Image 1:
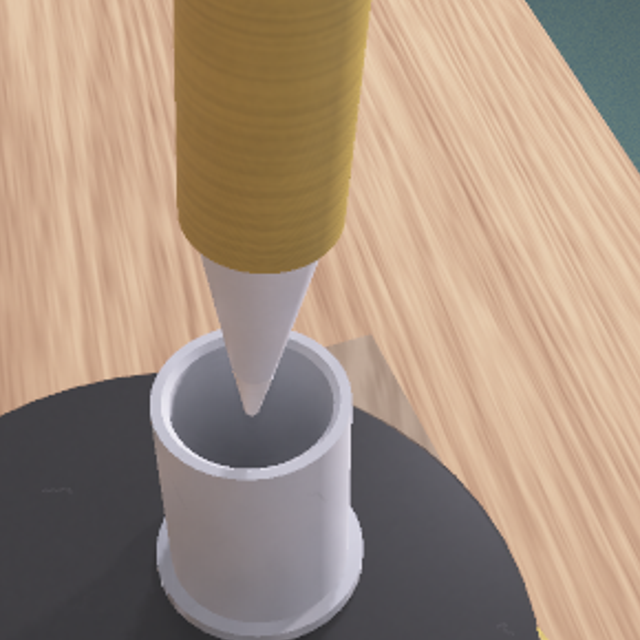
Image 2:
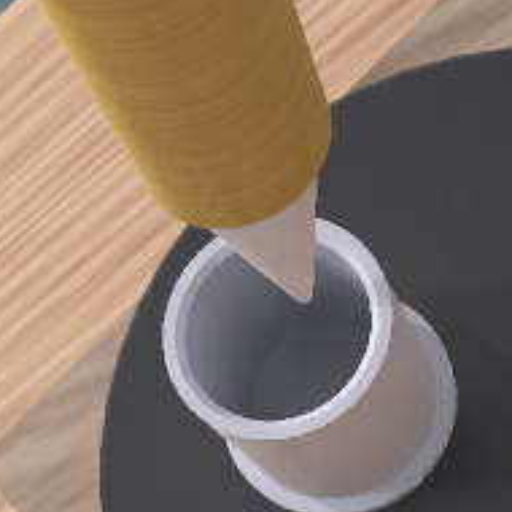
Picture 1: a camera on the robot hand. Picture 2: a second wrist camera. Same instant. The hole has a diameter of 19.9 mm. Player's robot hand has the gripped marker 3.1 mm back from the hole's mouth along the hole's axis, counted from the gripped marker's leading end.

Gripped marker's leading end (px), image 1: (251, 409)
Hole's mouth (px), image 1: (250, 398)
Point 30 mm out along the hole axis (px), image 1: (239, 211)
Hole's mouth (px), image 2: (274, 326)
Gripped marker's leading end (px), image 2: (304, 295)
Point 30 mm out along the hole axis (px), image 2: (193, 226)
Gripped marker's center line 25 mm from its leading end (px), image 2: (253, 183)
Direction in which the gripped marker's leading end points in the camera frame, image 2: [0.33, 0.24, 0.91]
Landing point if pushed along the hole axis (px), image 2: (311, 305)
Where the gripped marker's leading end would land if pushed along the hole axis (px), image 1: (252, 426)
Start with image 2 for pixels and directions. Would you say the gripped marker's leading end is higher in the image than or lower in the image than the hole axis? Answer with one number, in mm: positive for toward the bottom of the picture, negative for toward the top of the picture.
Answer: -2
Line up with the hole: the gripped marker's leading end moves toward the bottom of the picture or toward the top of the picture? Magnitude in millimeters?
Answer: 2 mm down
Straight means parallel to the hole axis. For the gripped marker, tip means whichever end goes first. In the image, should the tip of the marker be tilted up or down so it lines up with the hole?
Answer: up
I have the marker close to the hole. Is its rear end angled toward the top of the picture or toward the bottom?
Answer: Top
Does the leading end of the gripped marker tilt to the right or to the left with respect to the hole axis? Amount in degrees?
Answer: 2.4° left
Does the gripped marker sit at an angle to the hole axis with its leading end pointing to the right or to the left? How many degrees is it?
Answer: 2.4° left
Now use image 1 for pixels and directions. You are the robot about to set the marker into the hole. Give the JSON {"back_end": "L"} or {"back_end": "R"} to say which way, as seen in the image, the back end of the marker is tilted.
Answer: {"back_end": "R"}
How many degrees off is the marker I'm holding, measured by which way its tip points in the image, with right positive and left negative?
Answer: -3.6°
